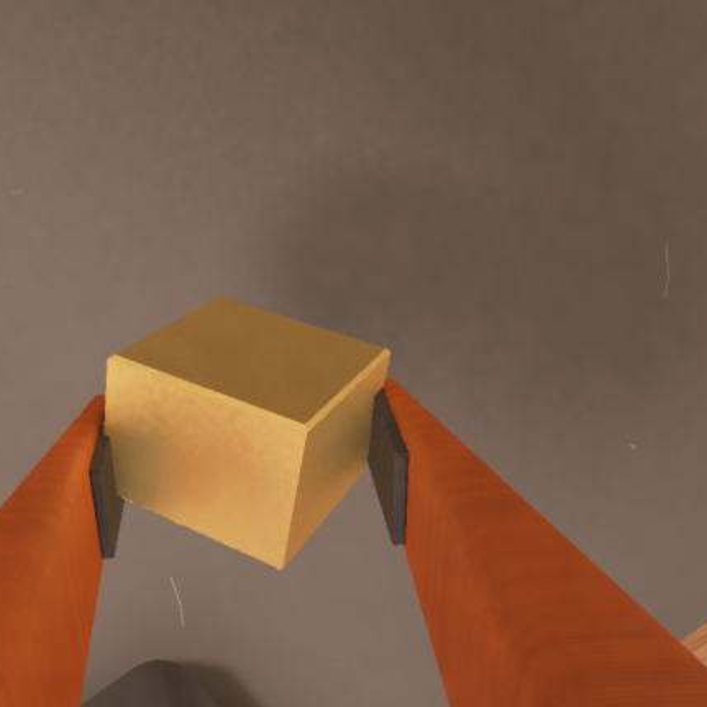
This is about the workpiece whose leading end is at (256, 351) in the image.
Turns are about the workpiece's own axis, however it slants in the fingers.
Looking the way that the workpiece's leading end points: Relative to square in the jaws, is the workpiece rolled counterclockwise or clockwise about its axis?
Counterclockwise
